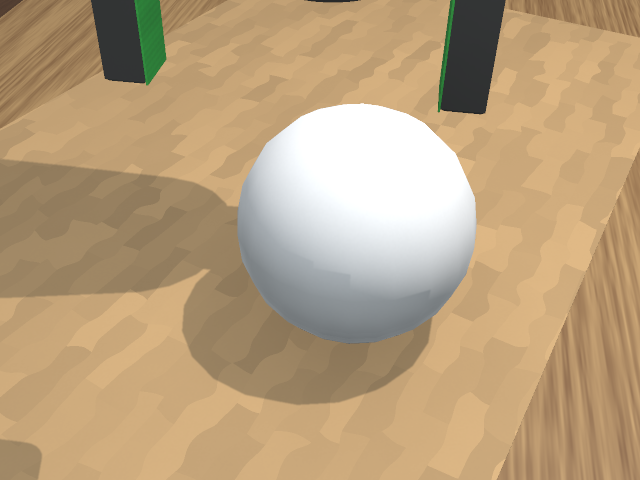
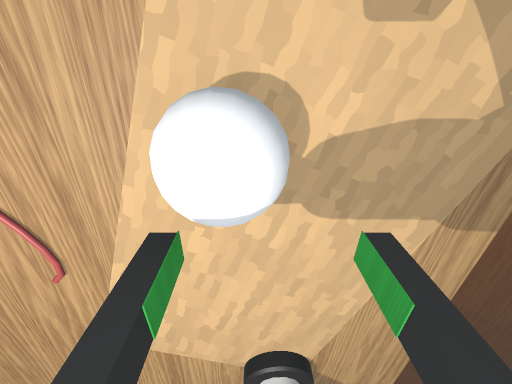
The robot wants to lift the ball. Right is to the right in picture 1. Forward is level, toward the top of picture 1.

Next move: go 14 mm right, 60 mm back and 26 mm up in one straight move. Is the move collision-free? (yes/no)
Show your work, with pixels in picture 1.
Path of the gripper's tip: [295, 84] to [344, 103]
Height above the table: 60 mm to 87 mm
Nothing is in the way.
Answer: yes
